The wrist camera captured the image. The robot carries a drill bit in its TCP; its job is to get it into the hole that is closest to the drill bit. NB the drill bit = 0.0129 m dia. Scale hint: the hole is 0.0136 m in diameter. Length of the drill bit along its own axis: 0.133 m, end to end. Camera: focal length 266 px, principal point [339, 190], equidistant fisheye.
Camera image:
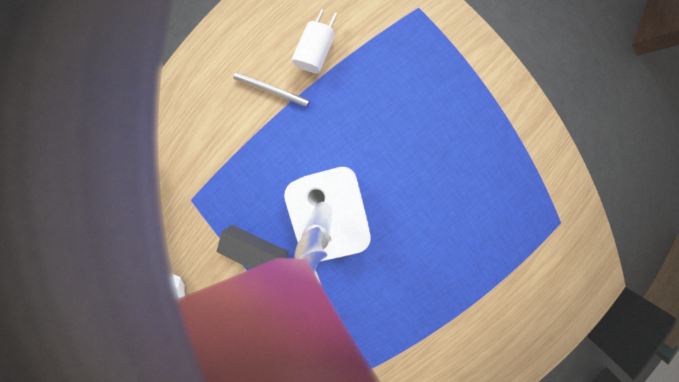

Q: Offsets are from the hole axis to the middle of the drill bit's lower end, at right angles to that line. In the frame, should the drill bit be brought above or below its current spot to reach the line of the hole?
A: Above
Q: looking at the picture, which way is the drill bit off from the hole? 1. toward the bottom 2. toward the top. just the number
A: 1
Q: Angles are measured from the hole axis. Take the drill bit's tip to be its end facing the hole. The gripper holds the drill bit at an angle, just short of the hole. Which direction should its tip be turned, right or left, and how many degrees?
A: Right, 3 degrees
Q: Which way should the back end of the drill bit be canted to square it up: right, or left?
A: It should be canted left.
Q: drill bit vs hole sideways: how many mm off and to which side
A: 7.6 mm, right
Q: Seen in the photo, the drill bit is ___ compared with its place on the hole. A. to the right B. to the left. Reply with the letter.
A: A
